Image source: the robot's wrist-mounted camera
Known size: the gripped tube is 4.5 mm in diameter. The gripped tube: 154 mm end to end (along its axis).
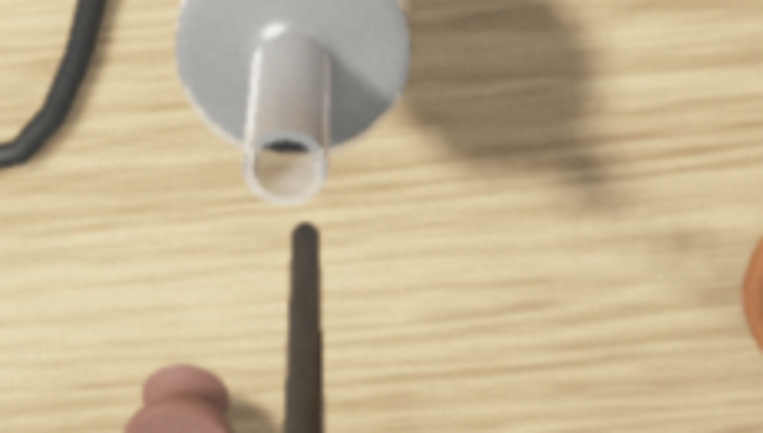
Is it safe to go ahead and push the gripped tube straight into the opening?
No. Swing the gripped tube's rear end 18.5° to the far side, pivoting on its leading end. Shift the gripped tube 3.7 mm left and 3.7 mm to the near side. Then guide it straight in.

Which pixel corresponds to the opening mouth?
(285, 168)

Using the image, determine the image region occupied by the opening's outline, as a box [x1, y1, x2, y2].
[253, 139, 317, 196]

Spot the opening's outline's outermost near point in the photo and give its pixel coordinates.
(286, 139)

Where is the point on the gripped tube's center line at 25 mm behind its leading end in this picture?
(305, 288)

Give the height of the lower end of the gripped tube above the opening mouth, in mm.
12.3 mm

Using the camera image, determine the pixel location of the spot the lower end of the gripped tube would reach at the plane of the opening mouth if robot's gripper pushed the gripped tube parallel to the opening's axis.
(307, 190)

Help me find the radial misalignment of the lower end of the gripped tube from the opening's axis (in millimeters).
5.2 mm
